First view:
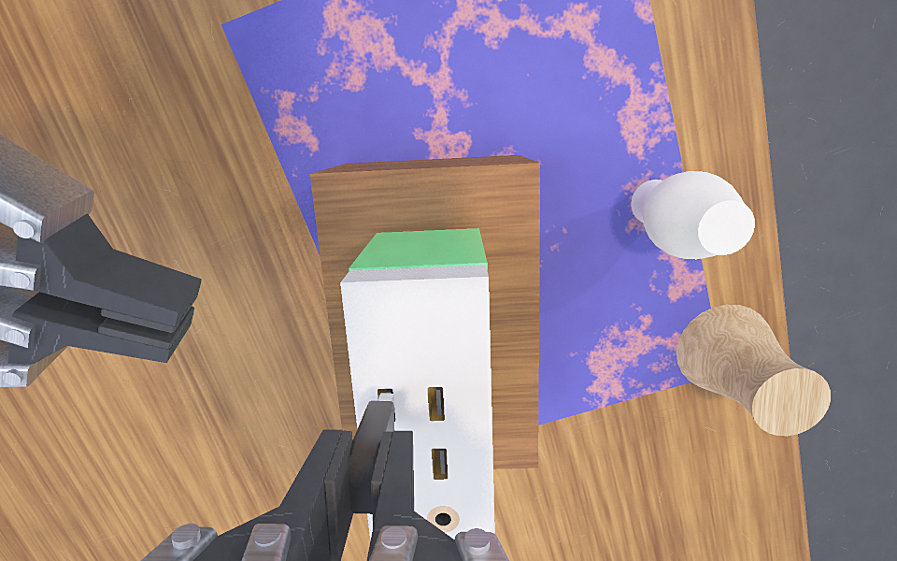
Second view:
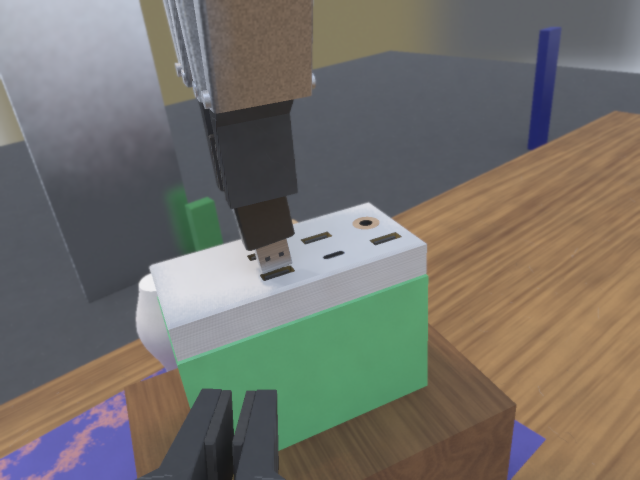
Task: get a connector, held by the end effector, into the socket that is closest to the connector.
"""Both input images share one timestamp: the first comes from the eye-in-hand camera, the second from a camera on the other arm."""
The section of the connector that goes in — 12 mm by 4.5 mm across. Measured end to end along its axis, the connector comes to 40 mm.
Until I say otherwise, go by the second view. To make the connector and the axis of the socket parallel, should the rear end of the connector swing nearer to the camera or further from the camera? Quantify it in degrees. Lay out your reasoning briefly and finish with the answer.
Tip at (276, 266)
20 mm back along its center line: (263, 220)
If it were straight, that would be at (268, 218)
The difference has a component of 0.7 px nearer to the camera
At about 1.24 px/mm, that's 0.7 / 1.24 = 0.6 mm
Its rear end leans asin(0.6 / 20) = 2° that way, so its tip points further from the camera
Final answer: further, 2 degrees

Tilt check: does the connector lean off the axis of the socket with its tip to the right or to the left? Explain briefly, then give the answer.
Tip at (276, 266)
20 mm back along its center line: (263, 220)
If it were straight, that would be at (268, 218)
The difference has a component of 4.8 px to the left
At about 2.84 px/mm, that's 4.8 / 2.84 = 1.7 mm
Its rear end leans asin(1.7 / 20) = 5° that way, so its tip points to the right
Final answer: right

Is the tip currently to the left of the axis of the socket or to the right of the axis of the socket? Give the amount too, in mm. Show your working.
Tip at (276, 266), socket at (277, 272)
Gap along the axis ≈ 2.5 mm
Pushed straight in, it lands at (277, 272)
Its miss has a component of 0.2 px to the left
Scale that way ≈ 2.68 px/mm
Offset = 0.2 / 2.68 = 0.1 mm
Final answer: left, 0.1 mm

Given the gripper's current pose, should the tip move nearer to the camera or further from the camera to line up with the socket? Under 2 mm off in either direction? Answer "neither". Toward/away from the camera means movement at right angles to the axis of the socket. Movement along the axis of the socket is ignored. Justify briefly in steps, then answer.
The second view: tip at (276, 266), socket at (277, 272)
The first view: tip at (387, 410), socket at (386, 405)
Let g be the gap along the axis, d the offset away from the second view's camera, and s the offset to the right in the second view
s ≈ -0.1 mm
In the second view it looks 2.5 mm out along the axis: 0.85 g + 0.53 d = 2.5
In the first view it looks 0.7 mm across the axis (right is positive): 1.0 d + 0.04 s = 0.7
Solving: g = 2.5 mm, d = 0.7 mm
Final answer: neither

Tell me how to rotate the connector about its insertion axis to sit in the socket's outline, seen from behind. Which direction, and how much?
Counterclockwise, 3 degrees

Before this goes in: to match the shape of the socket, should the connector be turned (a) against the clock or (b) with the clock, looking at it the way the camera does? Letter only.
a
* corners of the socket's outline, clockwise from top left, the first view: (377, 388), (392, 388), (395, 422), (380, 422)
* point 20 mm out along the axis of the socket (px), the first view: (377, 442)
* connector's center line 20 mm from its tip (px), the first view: (377, 442)
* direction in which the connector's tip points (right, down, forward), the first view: [0.03, -0.21, 0.98]
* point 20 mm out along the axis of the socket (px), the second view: (269, 225)
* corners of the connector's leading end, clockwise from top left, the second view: (259, 269), (289, 258), (293, 263), (262, 274)
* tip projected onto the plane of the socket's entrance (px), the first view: (388, 405)
